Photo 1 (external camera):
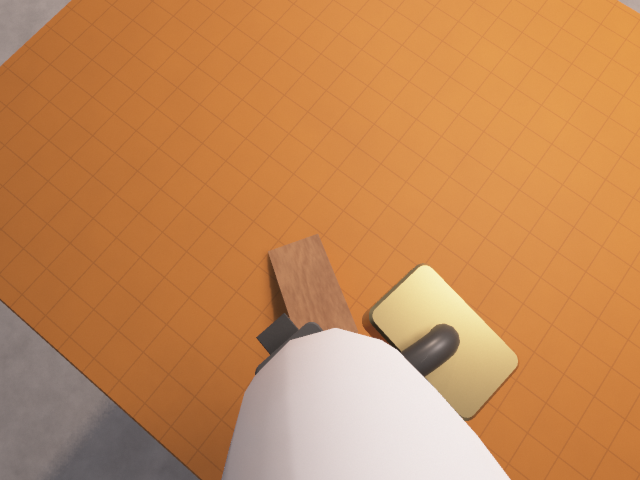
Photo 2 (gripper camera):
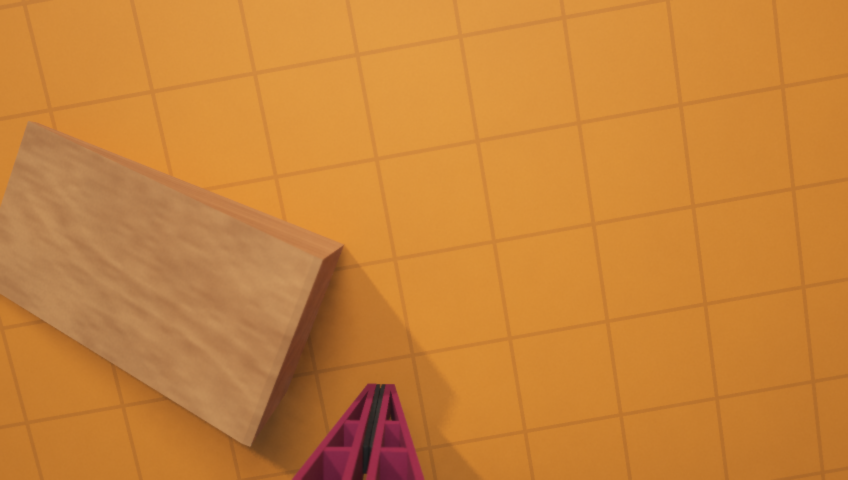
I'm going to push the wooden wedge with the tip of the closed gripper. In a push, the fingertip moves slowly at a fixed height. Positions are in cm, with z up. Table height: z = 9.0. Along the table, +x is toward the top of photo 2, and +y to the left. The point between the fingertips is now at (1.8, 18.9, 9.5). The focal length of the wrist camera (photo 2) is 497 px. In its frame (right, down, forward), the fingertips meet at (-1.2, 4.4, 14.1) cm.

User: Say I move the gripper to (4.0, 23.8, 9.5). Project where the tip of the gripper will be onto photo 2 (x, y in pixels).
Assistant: (205, 318)

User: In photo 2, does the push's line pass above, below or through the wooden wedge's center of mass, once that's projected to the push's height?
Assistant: Below it

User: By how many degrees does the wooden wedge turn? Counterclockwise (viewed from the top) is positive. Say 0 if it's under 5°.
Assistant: -14
